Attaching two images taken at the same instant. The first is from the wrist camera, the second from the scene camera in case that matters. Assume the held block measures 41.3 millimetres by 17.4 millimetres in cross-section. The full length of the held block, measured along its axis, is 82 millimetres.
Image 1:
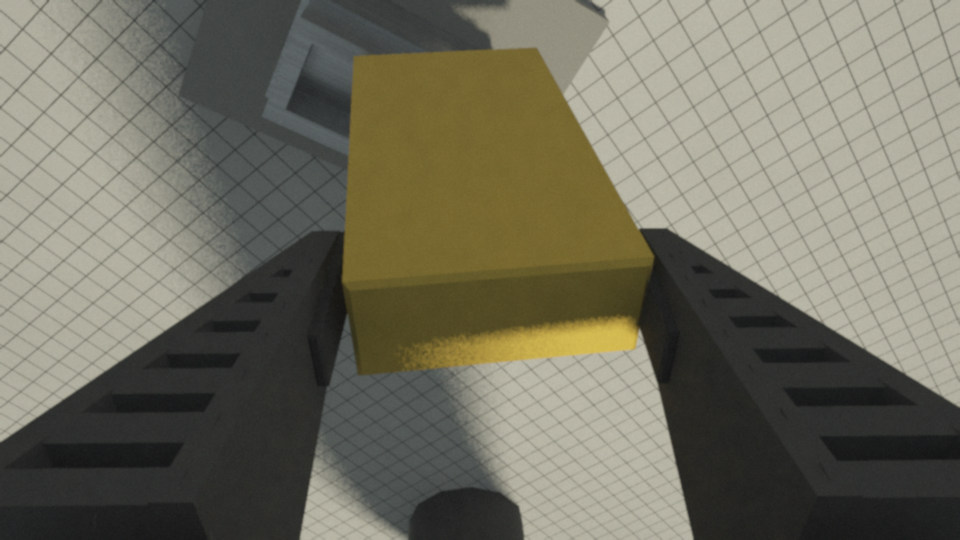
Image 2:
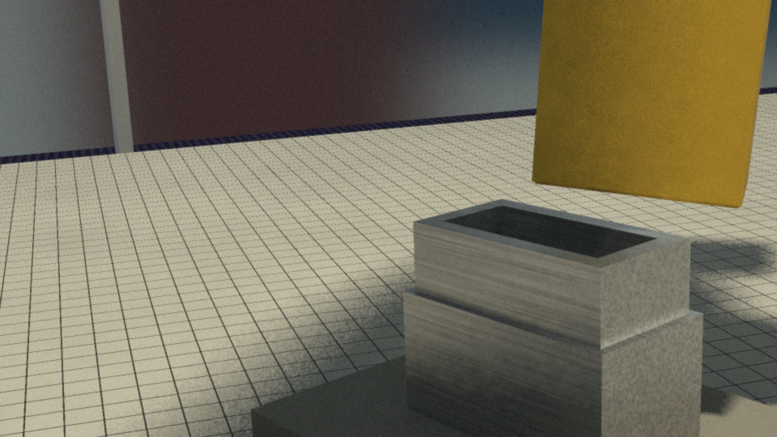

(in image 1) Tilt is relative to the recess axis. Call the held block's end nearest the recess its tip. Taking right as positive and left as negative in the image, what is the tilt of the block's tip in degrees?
-5°
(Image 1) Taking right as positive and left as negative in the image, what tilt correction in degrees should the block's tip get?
5°
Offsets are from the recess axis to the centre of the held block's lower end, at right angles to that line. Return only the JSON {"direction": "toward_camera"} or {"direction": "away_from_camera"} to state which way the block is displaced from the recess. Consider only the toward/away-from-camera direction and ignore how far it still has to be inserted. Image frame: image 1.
{"direction": "toward_camera"}
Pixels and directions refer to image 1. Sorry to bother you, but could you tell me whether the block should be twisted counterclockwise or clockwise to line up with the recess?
Clockwise
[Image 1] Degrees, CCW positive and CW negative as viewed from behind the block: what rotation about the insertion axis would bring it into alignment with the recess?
-29°
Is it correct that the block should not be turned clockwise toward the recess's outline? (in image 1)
No
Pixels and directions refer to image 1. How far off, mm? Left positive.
-15.7 mm
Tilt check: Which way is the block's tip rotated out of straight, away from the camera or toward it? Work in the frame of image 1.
The tip is rotated 2° toward the camera.
